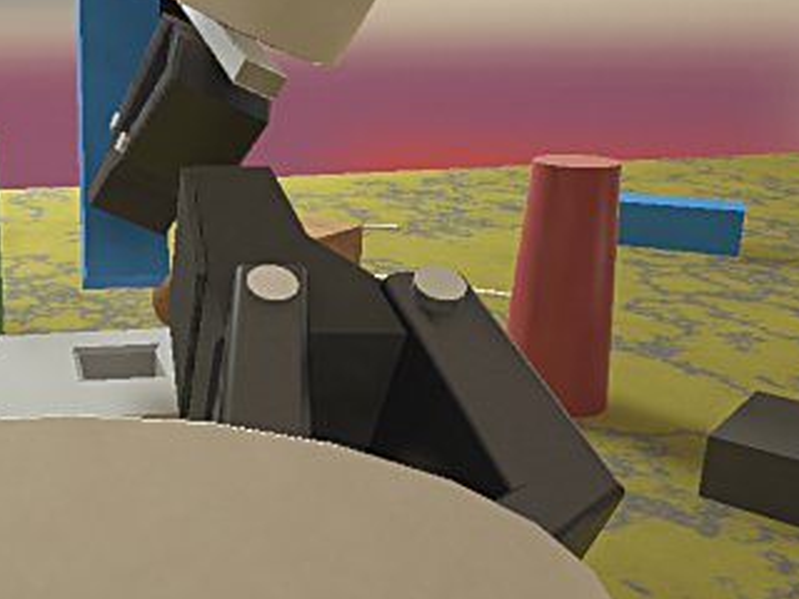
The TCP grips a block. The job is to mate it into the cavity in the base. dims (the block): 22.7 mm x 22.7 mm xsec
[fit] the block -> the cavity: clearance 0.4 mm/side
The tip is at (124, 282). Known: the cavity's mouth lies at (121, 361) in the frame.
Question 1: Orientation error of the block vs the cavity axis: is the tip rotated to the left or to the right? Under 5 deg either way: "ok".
ok
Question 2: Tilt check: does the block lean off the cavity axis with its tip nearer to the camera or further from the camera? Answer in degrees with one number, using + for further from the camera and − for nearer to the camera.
-26
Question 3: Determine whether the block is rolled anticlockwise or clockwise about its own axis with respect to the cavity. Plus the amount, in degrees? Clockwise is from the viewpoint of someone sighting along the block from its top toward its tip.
2 deg clockwise
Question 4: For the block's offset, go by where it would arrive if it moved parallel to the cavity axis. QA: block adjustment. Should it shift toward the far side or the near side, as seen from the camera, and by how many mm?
Far side, 4.6 mm
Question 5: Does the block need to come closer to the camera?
No.
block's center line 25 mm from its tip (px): (121, 195)
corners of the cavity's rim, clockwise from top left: (78, 349), (155, 345), (168, 374), (84, 378)
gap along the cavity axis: 25.4 mm
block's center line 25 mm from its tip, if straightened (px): (123, 194)
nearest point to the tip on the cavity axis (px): (120, 277)
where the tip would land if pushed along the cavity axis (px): (125, 367)
